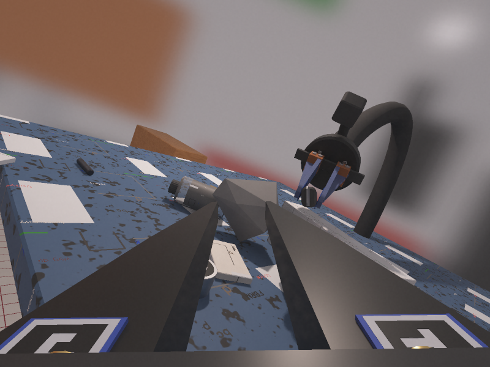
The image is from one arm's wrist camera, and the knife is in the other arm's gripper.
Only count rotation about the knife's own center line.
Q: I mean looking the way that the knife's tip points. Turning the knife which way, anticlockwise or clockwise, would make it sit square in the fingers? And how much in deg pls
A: Anticlockwise, 25 degrees
